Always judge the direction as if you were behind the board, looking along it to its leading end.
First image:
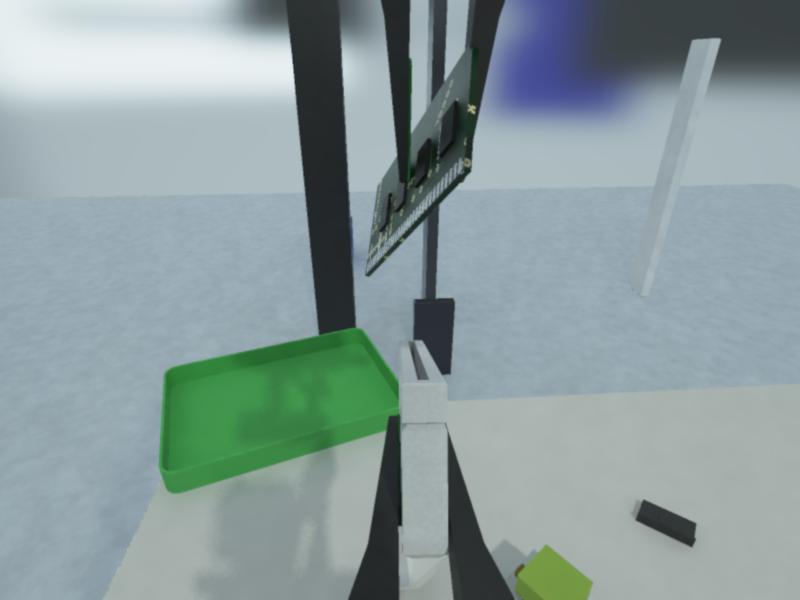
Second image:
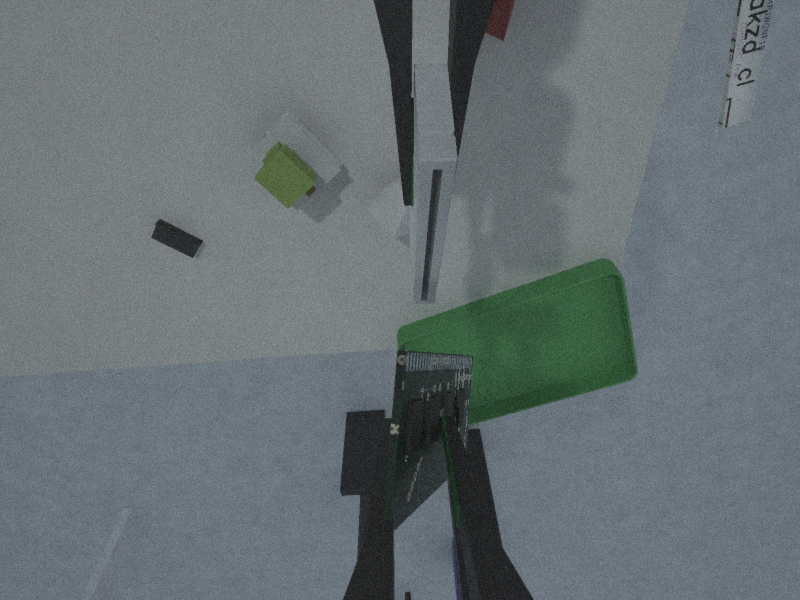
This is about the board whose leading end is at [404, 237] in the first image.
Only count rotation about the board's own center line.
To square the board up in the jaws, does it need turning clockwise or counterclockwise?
clockwise

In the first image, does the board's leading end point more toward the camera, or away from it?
toward

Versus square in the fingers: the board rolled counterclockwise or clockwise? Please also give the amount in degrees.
counterclockwise, 21°
